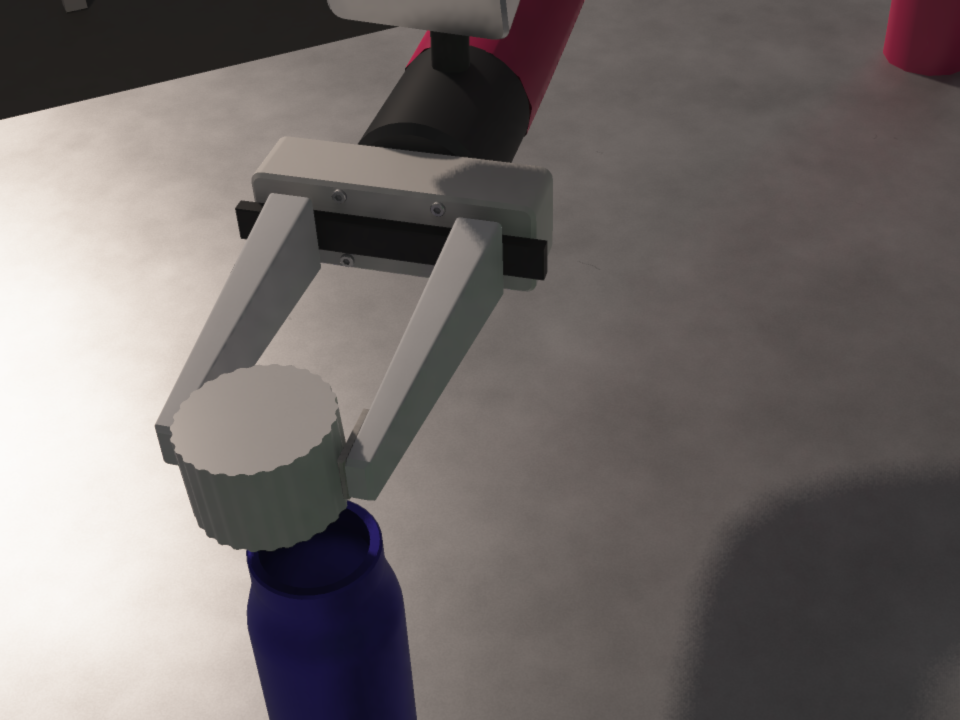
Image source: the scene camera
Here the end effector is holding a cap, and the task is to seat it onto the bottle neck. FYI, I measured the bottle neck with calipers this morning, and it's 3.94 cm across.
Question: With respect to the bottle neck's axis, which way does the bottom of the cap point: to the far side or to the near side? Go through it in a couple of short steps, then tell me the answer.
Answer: If it were straight, the cap would be seen about 45° from end-on
It's seen about 47° from end-on
Its top leans 47 - 45 = 2° to the far side, so its bottom points to the near side
Final answer: Near side

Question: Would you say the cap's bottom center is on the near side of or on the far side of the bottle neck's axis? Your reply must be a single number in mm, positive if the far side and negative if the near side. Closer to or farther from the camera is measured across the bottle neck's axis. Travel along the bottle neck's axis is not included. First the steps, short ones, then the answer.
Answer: Bottom at [273, 492], bottle neck at [314, 544]
Gap along the axis ≈ 20.5 mm
Pushed straight on, it lands at [283, 541]
Its miss has a component of 8.9 px to the far side
Scale that way ≈ 2.57 px/mm
Offset = 8.9 / 2.57 = 3.5 mm
Final answer: 3.5

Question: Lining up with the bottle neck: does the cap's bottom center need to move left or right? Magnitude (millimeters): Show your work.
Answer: Bottom at [273, 492], bottle neck at [314, 544]
Gap along the axis ≈ 20.5 mm
Pushed straight on, it lands at [283, 541]
Its miss has a component of 29.9 px left
Scale that way ≈ 3.51 px/mm
Offset = 29.9 / 3.51 = 8.5 mm
Final answer: Right, 8.5 mm

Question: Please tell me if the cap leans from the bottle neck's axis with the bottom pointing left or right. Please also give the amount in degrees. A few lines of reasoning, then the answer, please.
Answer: Bottom at [273, 492]
20 mm back along its center line: [259, 439]
If it were straight, that would be at [263, 440]
The difference has a component of 3.3 px left
At about 3.77 px/mm, that's 3.3 / 3.77 = 0.9 mm
Its top leans asin(0.9 / 20) = 3° that way, so its bottom points right
Final answer: Right, 3°

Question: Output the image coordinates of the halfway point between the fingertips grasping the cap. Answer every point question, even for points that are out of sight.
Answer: [262, 466]

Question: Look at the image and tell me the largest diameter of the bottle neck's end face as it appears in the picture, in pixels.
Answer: 132 px

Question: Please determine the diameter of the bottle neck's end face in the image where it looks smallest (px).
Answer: 97 px

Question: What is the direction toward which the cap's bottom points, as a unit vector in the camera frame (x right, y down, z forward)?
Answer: [0.09, 0.78, 0.62]
